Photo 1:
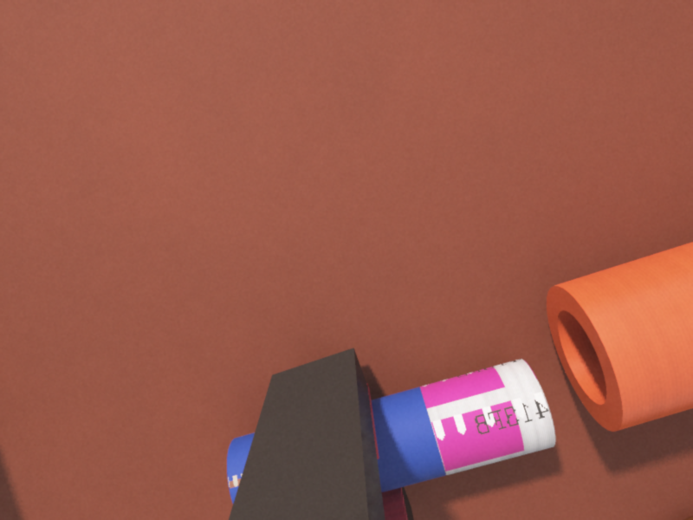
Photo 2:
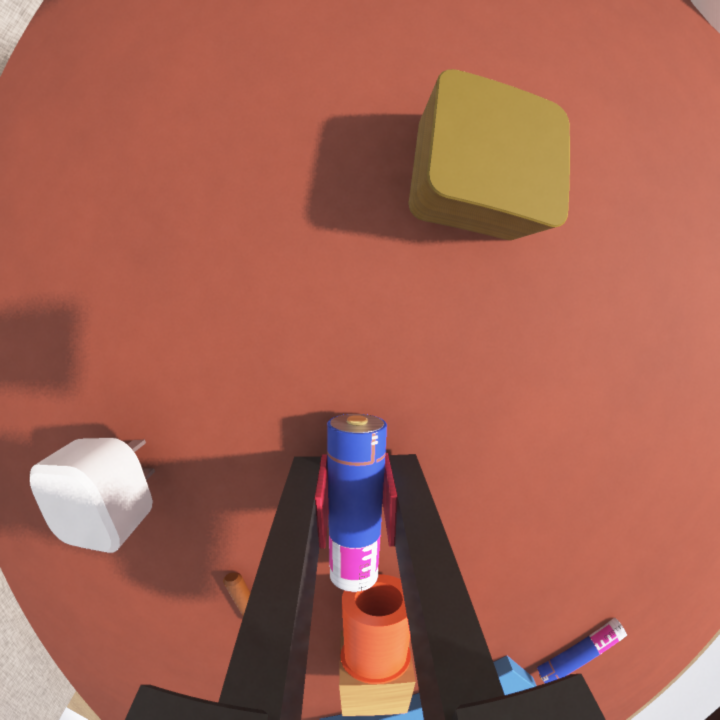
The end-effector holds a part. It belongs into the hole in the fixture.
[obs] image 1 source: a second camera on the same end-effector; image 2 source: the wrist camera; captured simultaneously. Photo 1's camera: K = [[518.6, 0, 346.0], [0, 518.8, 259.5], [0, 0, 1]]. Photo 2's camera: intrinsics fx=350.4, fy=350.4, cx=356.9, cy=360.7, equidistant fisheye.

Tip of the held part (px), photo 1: [537, 401]
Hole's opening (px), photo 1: [580, 356]
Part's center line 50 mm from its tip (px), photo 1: [308, 463]
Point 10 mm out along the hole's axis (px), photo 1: [530, 371]
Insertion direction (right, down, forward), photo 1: [0.95, -0.31, -0.05]
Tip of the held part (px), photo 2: [353, 575]
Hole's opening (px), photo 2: [378, 598]
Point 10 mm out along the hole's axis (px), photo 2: [379, 582]
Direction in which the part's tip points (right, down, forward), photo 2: [-0.02, 0.98, 0.18]
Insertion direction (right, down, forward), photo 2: [0.01, 0.98, 0.19]
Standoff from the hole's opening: 9.0 mm
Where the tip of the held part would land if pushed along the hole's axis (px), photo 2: [353, 590]
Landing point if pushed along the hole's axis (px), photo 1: [579, 388]

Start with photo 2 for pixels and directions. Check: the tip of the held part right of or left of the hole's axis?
Left

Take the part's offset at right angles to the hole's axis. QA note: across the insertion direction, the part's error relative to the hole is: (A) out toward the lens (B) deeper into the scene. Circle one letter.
B

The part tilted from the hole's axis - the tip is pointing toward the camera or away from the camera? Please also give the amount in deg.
Toward, 1°

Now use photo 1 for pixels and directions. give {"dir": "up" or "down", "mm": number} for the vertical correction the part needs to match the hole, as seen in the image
{"dir": "up", "mm": 5.8}

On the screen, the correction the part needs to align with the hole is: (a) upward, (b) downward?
(a) upward
